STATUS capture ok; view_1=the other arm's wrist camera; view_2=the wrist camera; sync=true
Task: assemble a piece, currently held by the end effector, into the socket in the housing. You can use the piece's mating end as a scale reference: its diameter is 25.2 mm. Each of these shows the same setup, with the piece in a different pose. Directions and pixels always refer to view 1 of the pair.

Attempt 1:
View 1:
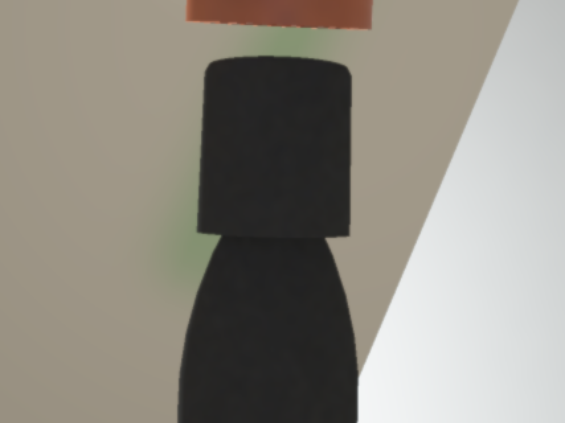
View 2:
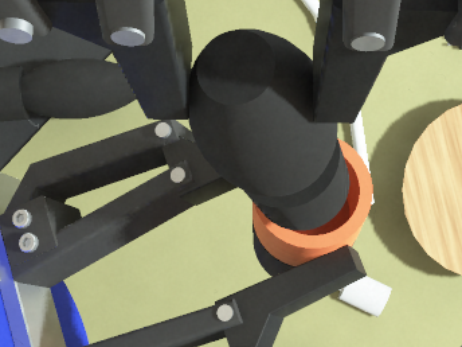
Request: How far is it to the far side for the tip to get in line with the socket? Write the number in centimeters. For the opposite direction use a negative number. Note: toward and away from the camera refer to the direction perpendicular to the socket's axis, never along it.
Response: 0.3
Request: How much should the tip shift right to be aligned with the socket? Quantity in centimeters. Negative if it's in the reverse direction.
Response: 0.0
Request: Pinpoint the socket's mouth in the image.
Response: (278, 25)
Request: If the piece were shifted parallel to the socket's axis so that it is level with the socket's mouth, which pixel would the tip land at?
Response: (280, 25)

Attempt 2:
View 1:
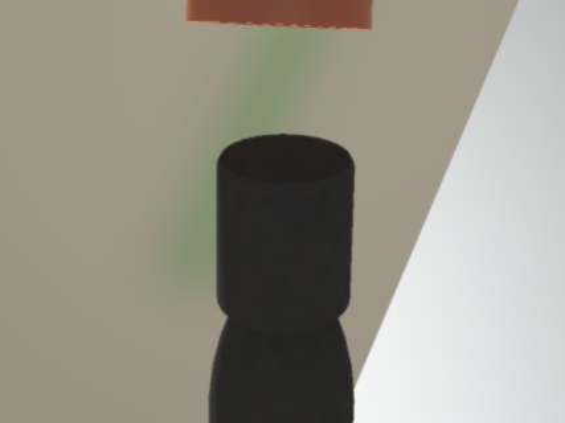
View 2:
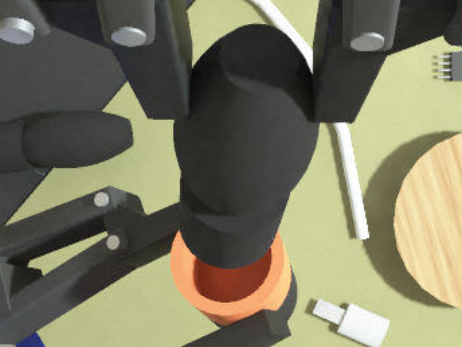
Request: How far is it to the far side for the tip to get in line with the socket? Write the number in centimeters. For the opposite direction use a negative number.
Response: -0.5
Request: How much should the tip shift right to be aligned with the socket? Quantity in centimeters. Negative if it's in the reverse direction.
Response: -0.2
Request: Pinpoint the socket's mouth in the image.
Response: (278, 25)
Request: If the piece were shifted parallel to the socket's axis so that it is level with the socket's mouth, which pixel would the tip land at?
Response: (291, 26)

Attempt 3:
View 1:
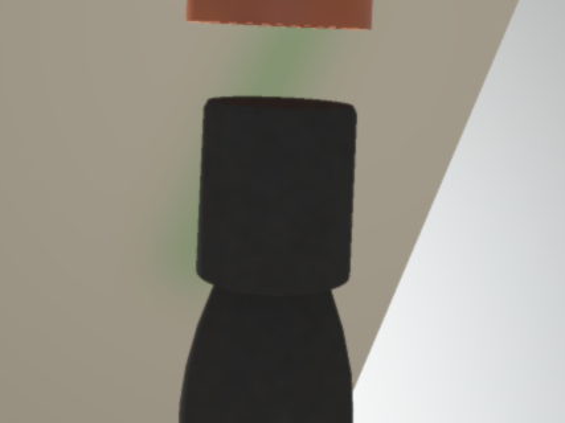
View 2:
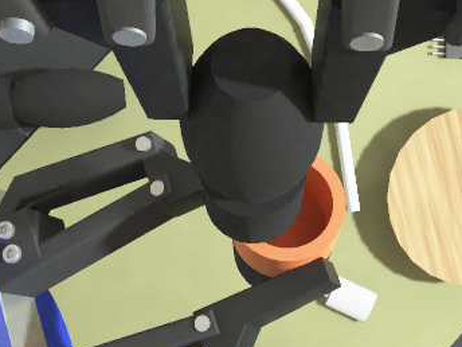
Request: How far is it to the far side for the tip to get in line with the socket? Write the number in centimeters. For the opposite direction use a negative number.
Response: 0.9
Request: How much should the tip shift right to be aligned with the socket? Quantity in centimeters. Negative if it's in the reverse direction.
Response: -0.1
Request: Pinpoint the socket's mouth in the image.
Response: (278, 25)
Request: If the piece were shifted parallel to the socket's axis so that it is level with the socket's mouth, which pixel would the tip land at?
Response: (284, 25)
